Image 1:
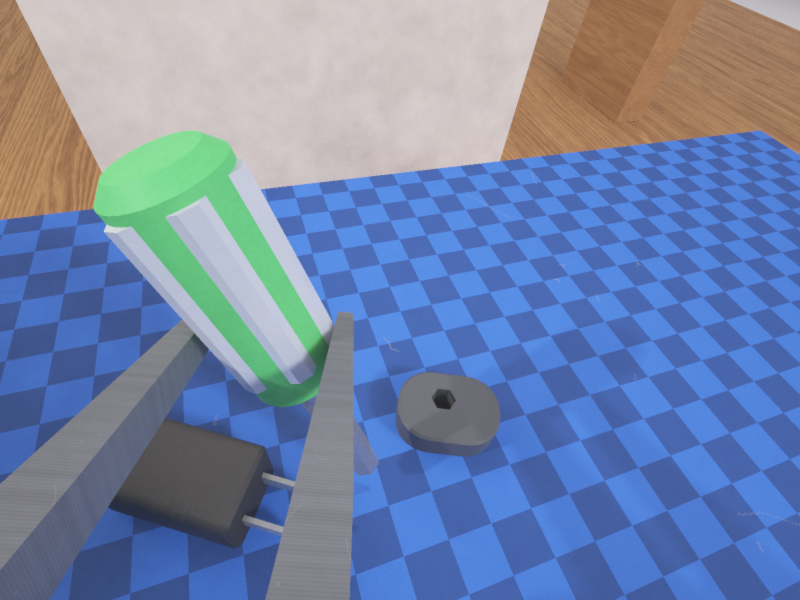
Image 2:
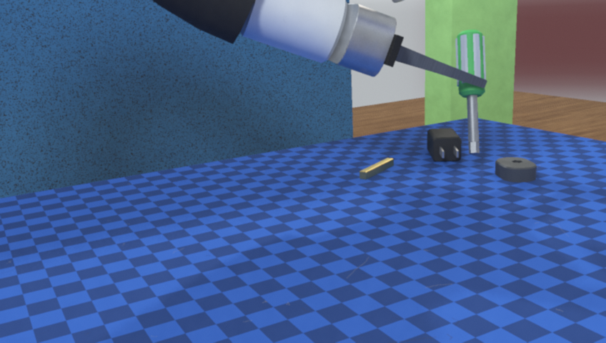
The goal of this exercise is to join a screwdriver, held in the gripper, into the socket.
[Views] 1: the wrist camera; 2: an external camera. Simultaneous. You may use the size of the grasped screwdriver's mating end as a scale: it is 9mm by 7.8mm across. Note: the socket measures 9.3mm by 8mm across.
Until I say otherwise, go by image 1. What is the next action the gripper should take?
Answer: Tilt the screwdriver's tail end 20.7 degrees to the right, pivoting on its tip. Twist it 3.0 degrees clockwise, as seen from its tail end. Move the screwdriver 20.1 mm to the right and 31.9 mm further from the camera. Then slide it straight in.

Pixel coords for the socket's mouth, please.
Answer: (443, 398)

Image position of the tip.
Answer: (366, 463)

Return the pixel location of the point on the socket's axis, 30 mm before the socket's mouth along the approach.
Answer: (459, 355)

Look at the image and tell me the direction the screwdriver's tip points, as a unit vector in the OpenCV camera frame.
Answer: [0.26, 0.69, 0.67]

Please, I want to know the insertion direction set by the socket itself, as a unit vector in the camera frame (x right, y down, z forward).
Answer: [-0.09, 0.64, 0.76]

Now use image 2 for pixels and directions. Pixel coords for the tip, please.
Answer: (474, 153)

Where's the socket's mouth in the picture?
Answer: (517, 161)

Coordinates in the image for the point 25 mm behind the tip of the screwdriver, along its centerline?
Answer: (473, 125)

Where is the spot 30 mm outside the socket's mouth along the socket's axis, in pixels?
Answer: (518, 126)

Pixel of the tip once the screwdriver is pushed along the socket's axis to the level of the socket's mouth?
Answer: (474, 156)

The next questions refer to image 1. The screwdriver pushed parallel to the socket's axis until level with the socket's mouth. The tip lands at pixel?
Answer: (366, 466)
